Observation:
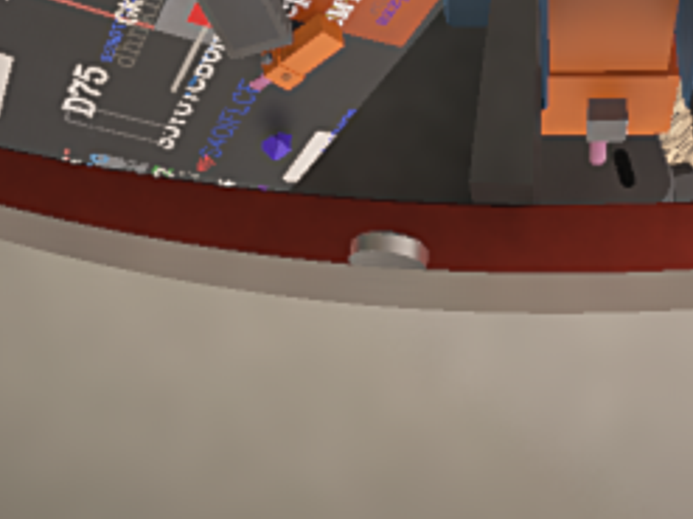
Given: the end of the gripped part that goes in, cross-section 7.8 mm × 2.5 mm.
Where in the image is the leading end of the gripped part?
(596, 145)

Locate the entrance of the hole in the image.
(624, 167)

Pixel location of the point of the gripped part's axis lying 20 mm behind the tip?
(602, 70)

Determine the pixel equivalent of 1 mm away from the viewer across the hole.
5.0

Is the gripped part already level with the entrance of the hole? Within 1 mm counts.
No

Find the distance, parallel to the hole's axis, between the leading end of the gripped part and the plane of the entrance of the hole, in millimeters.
9.9 mm

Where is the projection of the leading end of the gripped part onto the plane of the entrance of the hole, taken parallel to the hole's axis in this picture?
(594, 175)

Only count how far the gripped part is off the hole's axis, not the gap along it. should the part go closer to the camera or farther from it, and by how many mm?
farther from the camera, 2.0 mm

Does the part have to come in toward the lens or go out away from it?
out

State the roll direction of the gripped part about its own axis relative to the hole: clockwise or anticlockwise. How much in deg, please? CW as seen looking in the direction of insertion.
Clockwise, 11°

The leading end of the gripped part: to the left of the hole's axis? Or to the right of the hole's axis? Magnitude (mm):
Left, 4.8 mm

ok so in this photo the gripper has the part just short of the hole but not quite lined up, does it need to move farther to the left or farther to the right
farther to the right
